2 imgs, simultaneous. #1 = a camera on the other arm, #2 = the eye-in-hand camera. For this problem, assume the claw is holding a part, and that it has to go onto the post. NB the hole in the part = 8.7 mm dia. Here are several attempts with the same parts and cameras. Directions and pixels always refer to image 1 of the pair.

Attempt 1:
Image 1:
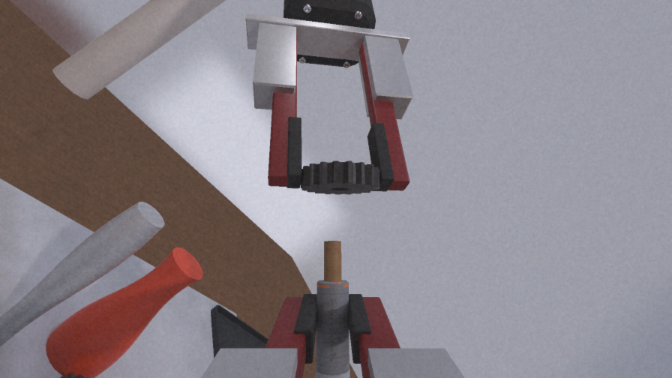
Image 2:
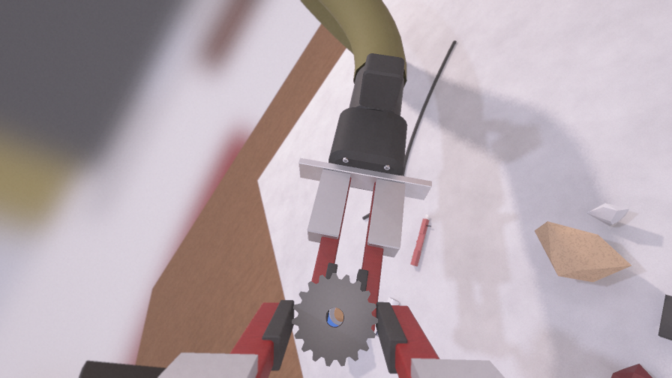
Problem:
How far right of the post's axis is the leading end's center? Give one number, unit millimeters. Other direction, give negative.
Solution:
3.7
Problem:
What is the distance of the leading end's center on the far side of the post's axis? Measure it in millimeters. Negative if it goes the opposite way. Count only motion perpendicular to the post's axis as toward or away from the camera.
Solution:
1.2
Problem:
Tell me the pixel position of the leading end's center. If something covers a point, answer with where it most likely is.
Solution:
(340, 189)
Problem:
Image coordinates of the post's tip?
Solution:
(332, 241)

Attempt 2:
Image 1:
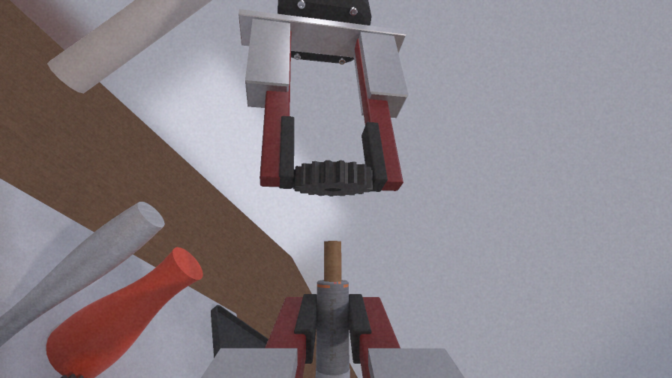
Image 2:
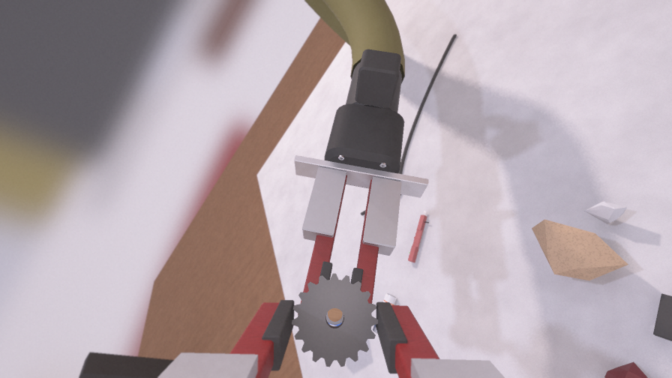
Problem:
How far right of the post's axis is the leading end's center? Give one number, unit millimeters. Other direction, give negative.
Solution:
0.0
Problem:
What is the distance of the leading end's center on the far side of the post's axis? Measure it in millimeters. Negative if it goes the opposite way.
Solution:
-0.1
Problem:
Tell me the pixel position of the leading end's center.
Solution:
(332, 189)
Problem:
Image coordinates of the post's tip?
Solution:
(332, 241)

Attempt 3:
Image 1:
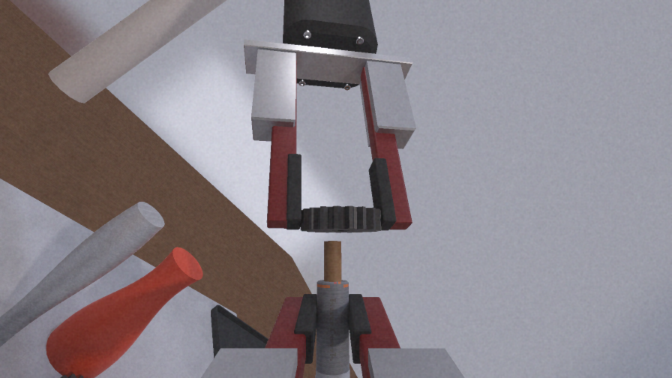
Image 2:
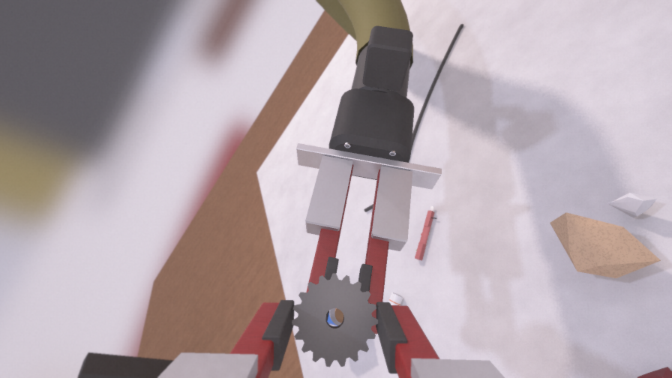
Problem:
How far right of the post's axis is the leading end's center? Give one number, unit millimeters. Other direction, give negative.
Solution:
3.9
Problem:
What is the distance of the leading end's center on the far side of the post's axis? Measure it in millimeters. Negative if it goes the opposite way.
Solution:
1.7
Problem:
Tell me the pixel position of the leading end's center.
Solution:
(340, 230)
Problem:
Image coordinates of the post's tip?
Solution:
(332, 241)

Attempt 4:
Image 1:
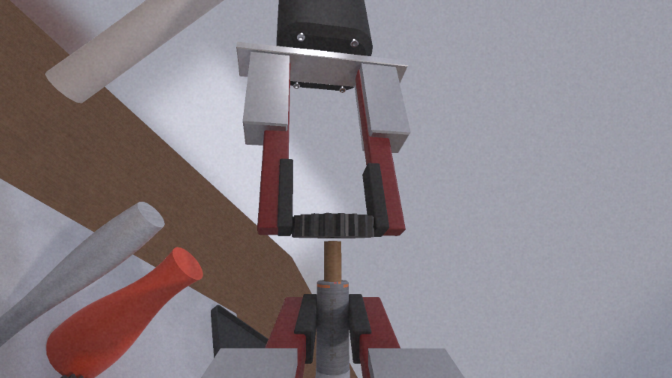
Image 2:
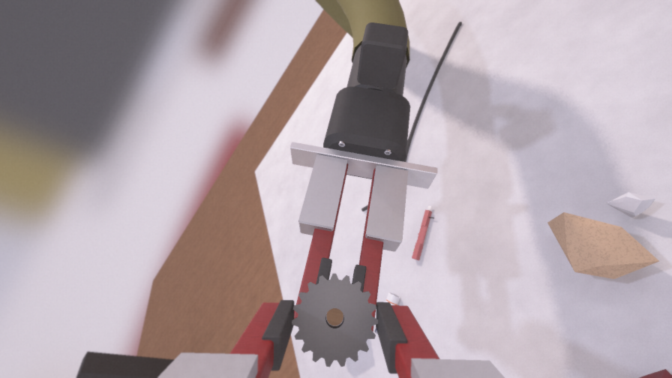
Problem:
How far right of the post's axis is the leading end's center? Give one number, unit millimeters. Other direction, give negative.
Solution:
0.0
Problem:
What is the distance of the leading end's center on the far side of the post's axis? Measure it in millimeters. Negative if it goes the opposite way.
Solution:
0.0
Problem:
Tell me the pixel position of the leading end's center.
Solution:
(332, 237)
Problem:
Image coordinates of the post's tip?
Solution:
(332, 241)

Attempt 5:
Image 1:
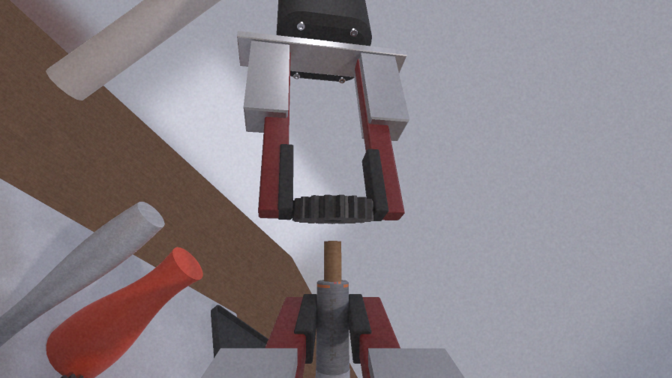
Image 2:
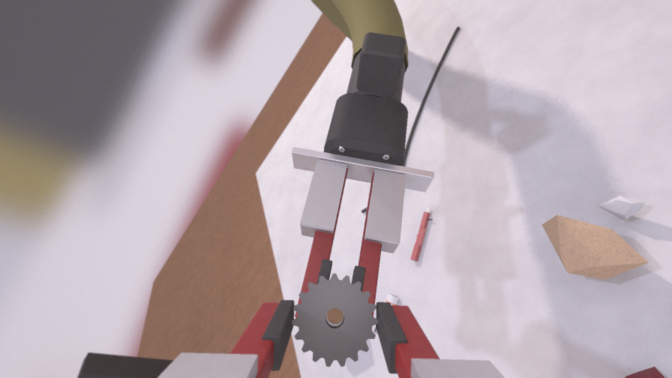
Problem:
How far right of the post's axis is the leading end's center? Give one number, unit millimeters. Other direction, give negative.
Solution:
0.0
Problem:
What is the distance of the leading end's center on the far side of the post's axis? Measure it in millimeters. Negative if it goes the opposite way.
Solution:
0.0
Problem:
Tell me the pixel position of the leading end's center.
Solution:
(332, 221)
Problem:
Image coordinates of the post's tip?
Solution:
(332, 241)

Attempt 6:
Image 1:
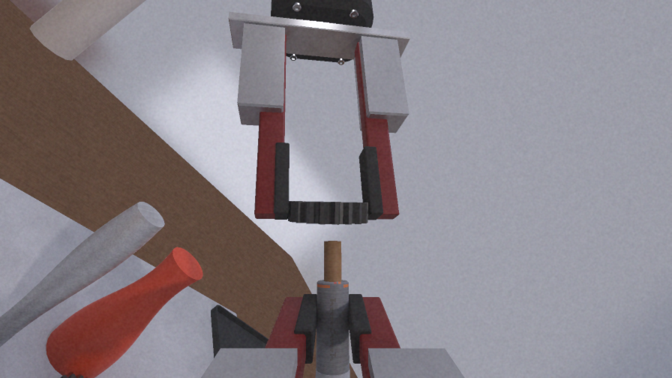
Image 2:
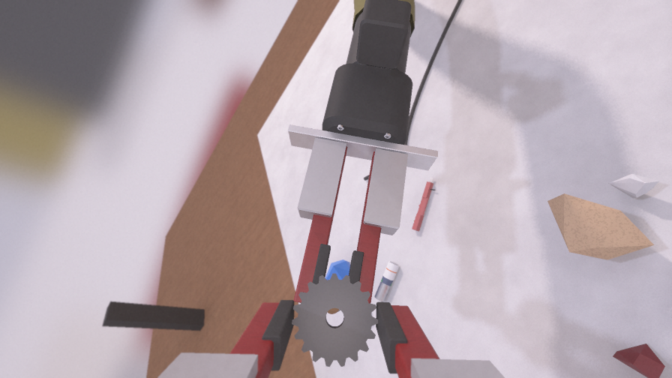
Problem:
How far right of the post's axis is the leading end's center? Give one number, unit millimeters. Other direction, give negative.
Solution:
-2.4
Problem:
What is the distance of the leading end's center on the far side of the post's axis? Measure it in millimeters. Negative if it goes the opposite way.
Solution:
3.0
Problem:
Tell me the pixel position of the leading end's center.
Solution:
(328, 221)
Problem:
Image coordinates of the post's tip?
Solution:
(332, 241)
